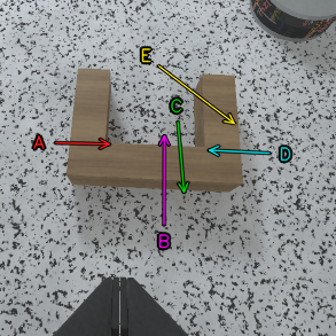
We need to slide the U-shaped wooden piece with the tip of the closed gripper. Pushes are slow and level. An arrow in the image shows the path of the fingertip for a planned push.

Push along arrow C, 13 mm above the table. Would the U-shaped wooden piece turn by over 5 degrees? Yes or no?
Yes
